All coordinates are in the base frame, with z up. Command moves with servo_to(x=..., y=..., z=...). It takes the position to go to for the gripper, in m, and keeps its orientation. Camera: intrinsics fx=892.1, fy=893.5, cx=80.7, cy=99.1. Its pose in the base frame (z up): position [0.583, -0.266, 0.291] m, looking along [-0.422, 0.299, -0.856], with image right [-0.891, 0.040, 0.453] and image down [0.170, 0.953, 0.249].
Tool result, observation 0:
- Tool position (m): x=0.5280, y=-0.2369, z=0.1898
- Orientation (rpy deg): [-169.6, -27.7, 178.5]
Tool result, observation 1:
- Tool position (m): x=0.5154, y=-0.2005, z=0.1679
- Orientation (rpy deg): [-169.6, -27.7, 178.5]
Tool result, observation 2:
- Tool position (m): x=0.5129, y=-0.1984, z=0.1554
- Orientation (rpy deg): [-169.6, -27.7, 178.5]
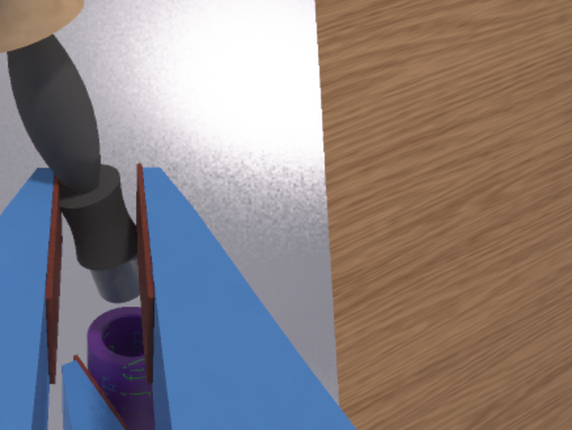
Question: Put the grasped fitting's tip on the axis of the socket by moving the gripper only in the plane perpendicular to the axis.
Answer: servo_to(x=0.5123, y=-0.1982, z=0.1571)
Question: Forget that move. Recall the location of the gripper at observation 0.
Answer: x=0.5280, y=-0.2369, z=0.1898
